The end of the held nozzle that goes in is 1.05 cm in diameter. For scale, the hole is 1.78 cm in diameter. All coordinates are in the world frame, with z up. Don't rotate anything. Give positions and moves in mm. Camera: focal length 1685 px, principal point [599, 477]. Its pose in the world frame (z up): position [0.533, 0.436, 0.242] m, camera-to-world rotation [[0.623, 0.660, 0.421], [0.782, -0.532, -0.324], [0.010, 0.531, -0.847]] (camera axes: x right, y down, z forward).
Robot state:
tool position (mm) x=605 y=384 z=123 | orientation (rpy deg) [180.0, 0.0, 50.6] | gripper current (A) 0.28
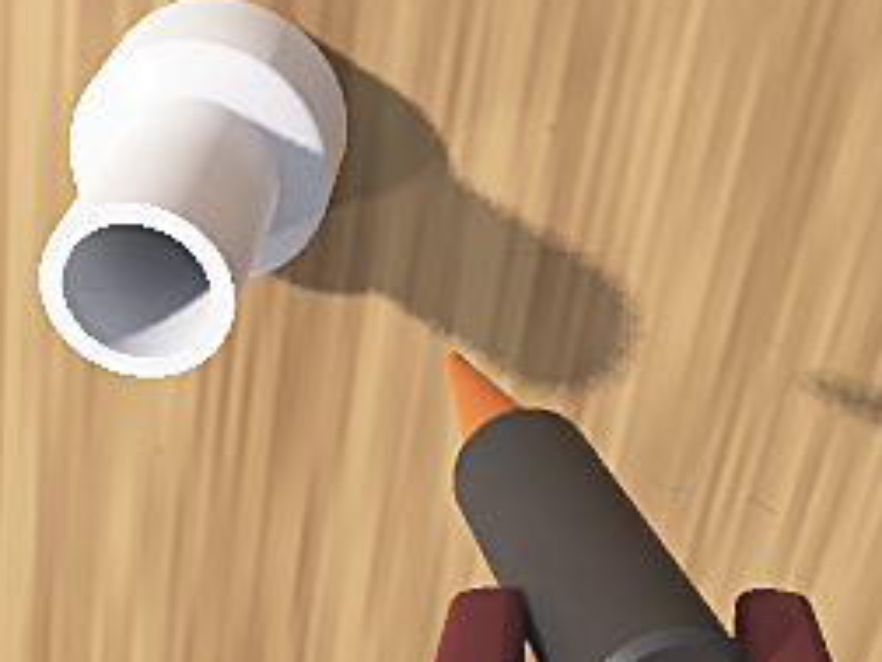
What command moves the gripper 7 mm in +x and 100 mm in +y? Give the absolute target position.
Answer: x=612 y=484 z=123

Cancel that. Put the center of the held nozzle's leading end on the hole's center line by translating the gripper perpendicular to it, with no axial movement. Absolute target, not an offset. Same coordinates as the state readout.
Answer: x=575 y=361 z=123
